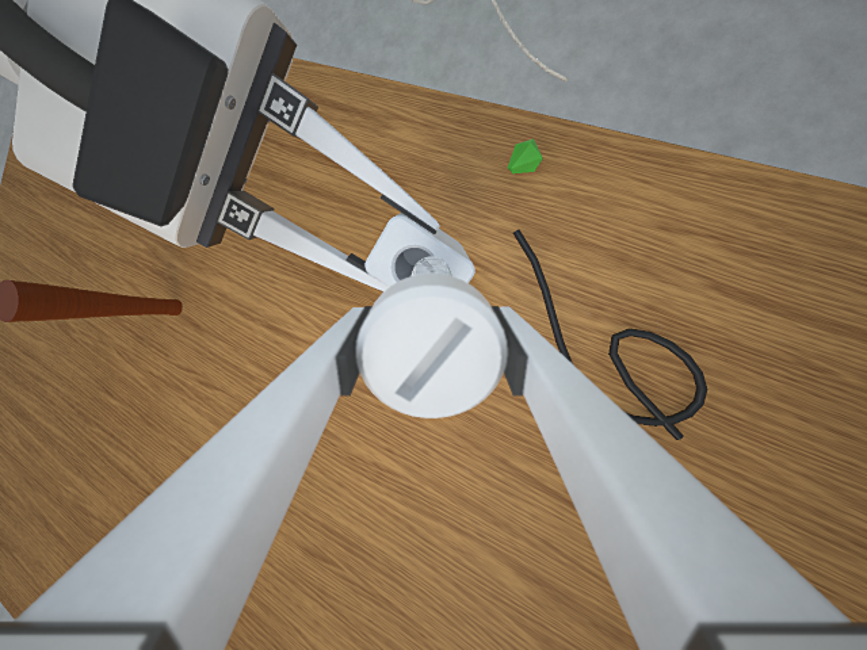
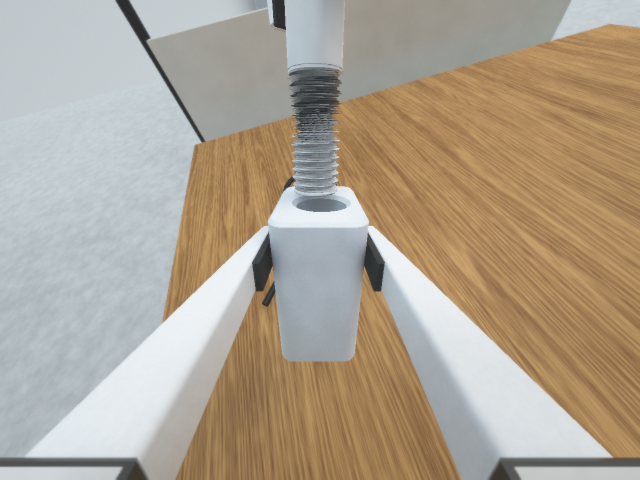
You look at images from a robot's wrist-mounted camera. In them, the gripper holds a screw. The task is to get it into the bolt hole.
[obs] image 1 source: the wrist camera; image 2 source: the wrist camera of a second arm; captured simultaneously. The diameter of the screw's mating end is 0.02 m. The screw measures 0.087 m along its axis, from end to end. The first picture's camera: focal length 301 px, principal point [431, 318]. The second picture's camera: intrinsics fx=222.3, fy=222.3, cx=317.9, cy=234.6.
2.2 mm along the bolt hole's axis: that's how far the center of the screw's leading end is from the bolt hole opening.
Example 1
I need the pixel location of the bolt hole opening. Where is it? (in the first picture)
[414, 268]

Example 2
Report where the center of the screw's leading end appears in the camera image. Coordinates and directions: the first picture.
[431, 275]

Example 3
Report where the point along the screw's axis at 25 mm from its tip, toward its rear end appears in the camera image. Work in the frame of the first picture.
[431, 289]

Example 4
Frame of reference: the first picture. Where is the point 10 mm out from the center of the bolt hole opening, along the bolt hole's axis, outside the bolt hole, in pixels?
[413, 273]

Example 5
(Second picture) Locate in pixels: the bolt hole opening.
[321, 202]

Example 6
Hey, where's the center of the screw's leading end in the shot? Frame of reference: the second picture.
[315, 191]

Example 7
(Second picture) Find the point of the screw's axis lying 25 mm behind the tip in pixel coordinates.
[315, 128]

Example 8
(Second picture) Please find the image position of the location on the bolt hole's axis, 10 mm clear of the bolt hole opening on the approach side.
[321, 177]

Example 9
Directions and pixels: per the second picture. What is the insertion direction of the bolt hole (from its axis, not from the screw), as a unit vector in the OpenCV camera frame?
[0.00, 0.90, 0.44]

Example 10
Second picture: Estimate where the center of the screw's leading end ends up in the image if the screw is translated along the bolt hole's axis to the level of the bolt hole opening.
[315, 196]

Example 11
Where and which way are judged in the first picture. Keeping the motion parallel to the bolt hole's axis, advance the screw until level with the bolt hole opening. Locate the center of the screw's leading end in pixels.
[431, 273]

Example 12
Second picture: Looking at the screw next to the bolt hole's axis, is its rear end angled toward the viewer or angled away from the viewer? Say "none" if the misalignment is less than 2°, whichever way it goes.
none

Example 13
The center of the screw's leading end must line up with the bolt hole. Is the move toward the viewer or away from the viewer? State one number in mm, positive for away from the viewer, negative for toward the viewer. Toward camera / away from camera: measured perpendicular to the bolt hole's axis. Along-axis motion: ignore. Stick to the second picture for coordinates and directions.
-9

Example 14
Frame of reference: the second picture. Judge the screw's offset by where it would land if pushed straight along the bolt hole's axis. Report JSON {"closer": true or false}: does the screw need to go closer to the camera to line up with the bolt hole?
{"closer": true}

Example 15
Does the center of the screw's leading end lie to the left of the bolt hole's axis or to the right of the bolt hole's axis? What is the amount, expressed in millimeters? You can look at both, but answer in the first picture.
right, 9 mm
